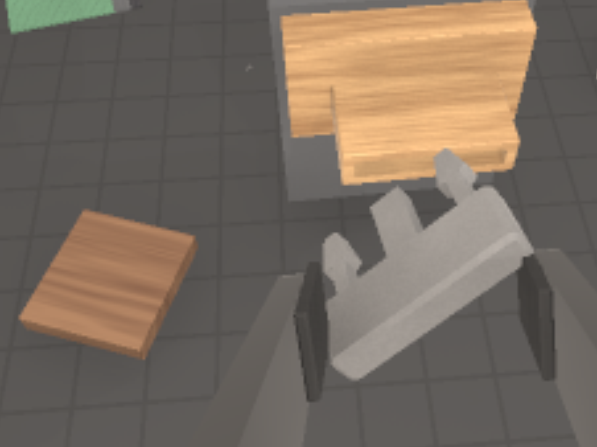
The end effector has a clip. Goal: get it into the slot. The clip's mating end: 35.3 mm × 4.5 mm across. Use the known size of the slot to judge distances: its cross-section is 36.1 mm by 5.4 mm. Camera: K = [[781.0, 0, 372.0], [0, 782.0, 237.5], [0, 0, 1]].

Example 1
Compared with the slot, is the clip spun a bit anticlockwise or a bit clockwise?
anticlockwise

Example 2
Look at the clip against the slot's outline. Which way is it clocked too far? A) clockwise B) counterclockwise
B

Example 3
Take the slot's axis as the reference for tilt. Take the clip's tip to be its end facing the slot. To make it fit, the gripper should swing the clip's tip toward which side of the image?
Right

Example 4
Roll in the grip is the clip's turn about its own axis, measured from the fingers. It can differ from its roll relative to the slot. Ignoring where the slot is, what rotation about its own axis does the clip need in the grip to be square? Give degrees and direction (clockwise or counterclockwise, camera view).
31° clockwise

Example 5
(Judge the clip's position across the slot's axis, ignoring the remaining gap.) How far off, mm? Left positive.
10.3 mm

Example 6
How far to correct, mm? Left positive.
-10.3 mm

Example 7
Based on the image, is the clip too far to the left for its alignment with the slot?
Yes

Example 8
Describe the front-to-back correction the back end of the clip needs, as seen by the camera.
Leaning away from the camera

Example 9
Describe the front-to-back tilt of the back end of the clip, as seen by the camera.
Leaning toward the camera

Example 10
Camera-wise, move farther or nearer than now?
Farther
